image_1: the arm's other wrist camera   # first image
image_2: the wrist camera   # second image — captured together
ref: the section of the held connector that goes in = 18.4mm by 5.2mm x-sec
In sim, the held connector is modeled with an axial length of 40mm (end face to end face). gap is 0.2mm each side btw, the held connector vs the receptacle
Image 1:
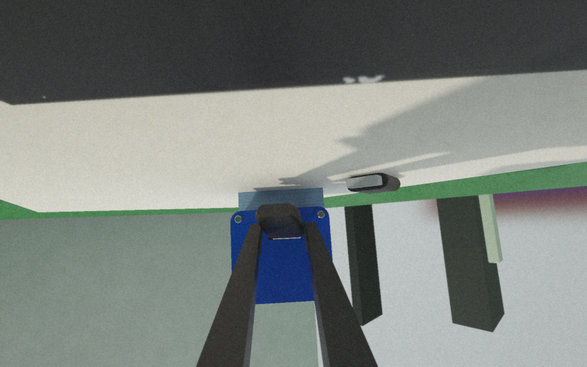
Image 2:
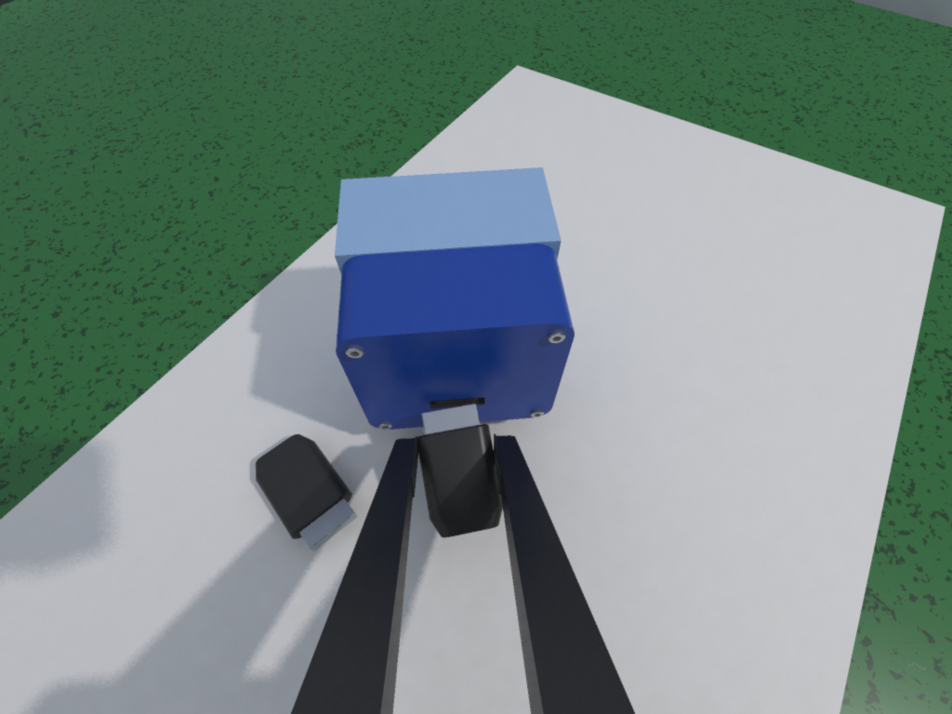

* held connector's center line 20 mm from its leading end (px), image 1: (281, 224)
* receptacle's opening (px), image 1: (282, 234)
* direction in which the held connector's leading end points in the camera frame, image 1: [0.13, 0.49, 0.86]

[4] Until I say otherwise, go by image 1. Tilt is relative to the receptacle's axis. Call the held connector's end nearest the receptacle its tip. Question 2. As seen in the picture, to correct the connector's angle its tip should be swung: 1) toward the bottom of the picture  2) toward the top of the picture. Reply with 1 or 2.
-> 2

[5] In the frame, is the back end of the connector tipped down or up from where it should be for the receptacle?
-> up
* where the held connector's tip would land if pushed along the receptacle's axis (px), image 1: (286, 234)

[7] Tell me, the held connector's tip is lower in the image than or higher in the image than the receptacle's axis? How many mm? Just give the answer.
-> 0.1 mm higher

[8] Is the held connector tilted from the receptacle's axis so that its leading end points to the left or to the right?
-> right
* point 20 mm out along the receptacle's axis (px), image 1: (280, 237)
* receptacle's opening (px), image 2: (457, 402)
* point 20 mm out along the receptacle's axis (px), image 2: (461, 458)
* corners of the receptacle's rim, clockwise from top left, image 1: (267, 231), (296, 229), (296, 238), (268, 240)
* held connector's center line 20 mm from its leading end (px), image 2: (459, 468)
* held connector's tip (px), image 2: (448, 408)
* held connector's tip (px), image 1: (286, 235)

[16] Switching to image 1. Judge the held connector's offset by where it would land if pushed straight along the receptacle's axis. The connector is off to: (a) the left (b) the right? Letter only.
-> b

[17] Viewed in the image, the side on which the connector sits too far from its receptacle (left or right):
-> Right
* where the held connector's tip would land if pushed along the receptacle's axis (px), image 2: (448, 403)
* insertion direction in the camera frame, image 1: [0.01, 0.13, 0.99]
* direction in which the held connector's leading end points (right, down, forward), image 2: [-0.18, -0.97, 0.14]

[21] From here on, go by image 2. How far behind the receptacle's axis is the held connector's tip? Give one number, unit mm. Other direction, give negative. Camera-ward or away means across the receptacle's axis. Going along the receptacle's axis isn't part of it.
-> -0.1
